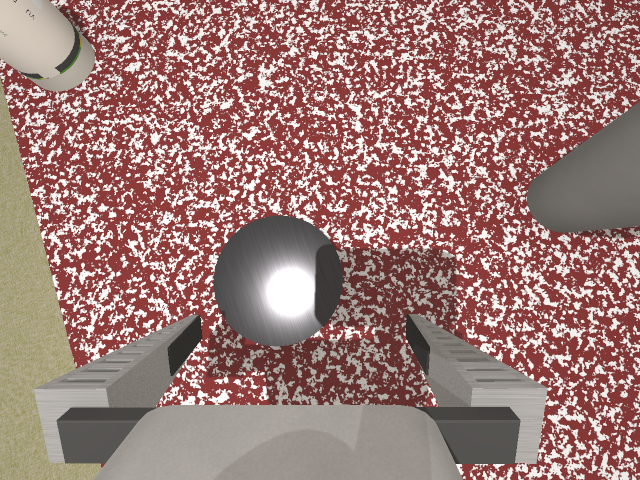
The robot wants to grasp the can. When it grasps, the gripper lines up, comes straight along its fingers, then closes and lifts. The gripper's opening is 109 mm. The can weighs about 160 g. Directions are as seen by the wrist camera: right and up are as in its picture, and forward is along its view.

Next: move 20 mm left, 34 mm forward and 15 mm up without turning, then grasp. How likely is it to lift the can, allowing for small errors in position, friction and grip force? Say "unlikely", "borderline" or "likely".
borderline

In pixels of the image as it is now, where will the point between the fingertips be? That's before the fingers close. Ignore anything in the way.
(275, 288)
